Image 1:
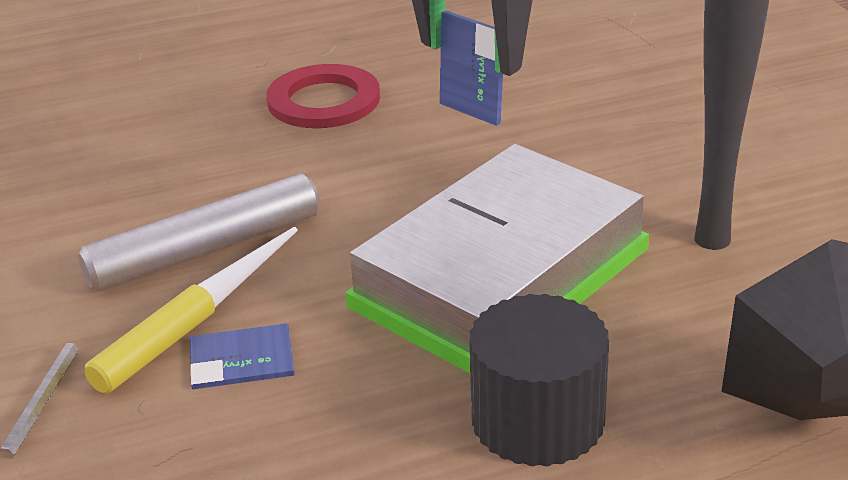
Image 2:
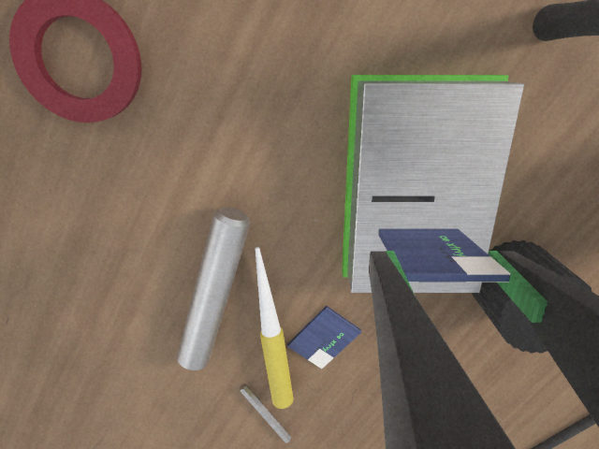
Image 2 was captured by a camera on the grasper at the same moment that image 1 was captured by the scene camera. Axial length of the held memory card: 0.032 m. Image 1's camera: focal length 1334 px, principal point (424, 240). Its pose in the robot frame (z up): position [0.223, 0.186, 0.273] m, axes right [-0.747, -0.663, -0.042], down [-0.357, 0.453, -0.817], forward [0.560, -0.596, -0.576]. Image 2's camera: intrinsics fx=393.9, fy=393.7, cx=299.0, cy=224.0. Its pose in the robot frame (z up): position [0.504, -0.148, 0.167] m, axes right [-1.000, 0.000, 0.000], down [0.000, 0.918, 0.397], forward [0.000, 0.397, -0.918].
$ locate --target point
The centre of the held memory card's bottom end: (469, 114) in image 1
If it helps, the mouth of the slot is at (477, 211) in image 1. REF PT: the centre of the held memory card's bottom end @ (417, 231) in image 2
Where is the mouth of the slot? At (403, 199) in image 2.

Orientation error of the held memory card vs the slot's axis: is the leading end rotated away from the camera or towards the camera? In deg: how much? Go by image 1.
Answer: 4° towards

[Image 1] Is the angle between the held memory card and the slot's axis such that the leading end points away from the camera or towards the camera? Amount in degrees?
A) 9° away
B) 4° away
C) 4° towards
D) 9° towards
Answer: C

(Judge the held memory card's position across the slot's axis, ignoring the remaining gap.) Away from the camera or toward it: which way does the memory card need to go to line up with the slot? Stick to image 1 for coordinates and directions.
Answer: toward

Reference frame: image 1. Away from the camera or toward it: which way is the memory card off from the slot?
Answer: away

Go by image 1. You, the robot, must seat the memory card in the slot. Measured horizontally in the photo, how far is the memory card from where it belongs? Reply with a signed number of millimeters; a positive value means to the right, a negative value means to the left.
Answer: -1.9 mm

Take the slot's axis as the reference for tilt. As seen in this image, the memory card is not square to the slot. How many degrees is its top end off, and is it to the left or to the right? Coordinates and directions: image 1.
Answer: 3 degrees, to the right
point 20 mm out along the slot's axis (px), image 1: (476, 160)
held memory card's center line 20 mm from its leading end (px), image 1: (471, 56)
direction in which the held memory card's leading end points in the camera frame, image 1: [-0.02, 0.86, 0.52]
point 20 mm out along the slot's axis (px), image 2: (417, 218)
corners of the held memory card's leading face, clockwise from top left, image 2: (378, 228), (457, 228), (456, 234), (378, 234)
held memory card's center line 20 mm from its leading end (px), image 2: (439, 257)
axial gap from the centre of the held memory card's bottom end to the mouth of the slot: 35.1 mm
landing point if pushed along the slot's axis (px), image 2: (392, 194)
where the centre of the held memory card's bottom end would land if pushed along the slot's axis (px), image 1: (471, 204)
